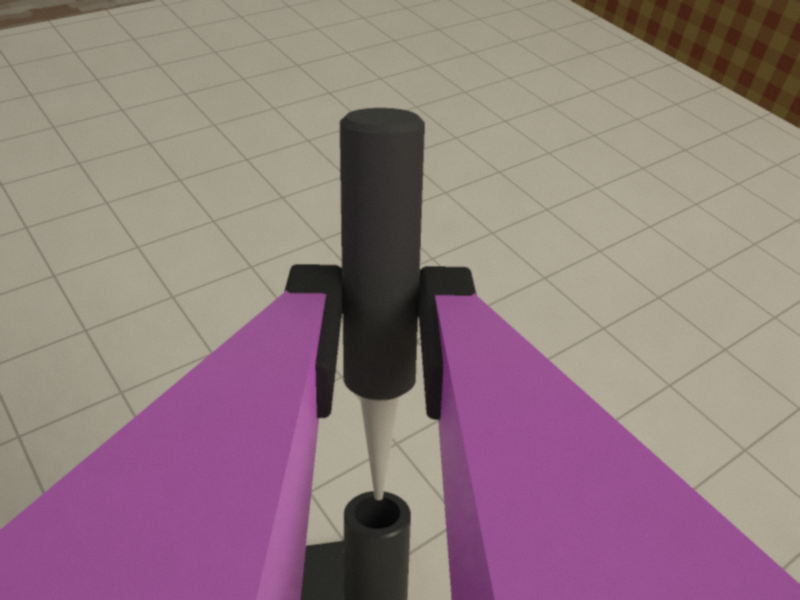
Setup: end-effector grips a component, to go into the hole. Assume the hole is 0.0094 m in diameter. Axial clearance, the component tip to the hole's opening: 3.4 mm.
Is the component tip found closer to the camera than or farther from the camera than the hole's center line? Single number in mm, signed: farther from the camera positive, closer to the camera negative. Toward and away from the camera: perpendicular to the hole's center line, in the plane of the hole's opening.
0.5

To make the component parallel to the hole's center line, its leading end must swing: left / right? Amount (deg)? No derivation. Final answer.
0°
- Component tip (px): (378, 497)
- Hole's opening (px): (377, 512)
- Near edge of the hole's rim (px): (377, 529)
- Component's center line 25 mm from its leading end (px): (379, 393)
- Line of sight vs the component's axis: 48°
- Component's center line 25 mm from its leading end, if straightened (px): (380, 393)
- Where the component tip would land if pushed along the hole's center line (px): (378, 510)
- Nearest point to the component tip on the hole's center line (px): (377, 499)
